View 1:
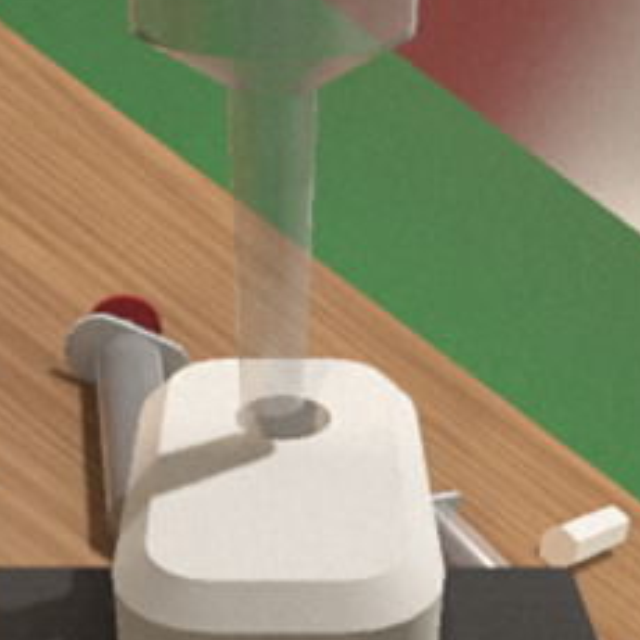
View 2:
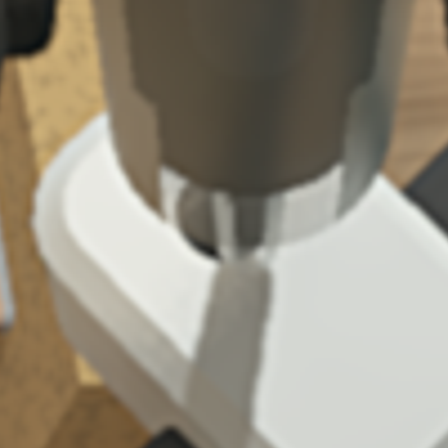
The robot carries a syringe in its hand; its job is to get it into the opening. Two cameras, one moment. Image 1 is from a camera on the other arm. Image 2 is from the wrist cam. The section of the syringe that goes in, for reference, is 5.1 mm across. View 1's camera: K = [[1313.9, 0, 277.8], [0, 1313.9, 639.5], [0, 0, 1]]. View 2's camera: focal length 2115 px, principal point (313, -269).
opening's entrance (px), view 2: (225, 212)
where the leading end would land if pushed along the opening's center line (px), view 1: (271, 438)
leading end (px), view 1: (271, 401)
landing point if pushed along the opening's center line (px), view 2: (249, 252)
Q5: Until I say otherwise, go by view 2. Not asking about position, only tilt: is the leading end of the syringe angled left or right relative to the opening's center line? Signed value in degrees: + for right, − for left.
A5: 0.1
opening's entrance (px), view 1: (283, 417)
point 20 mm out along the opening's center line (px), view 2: (224, 103)
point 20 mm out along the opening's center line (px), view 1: (283, 114)
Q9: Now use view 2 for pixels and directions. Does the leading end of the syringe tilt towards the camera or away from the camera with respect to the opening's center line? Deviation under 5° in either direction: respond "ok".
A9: ok
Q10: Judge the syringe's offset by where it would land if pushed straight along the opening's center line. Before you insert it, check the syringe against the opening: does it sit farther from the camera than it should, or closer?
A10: Closer
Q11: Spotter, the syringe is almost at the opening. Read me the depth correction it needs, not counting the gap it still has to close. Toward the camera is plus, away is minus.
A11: -3 mm
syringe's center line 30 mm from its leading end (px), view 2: (252, 57)
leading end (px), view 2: (249, 240)
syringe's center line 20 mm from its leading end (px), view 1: (272, 79)
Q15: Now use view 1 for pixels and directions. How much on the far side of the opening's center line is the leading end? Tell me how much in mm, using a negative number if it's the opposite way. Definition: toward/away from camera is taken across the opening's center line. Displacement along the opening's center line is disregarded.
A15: -3
